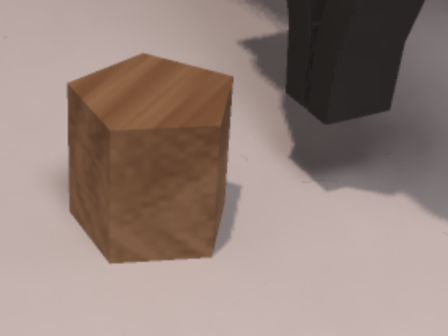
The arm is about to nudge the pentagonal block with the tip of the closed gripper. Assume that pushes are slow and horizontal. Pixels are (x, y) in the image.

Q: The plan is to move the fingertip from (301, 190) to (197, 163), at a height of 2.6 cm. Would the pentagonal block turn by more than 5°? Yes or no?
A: Yes

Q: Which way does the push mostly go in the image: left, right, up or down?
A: left
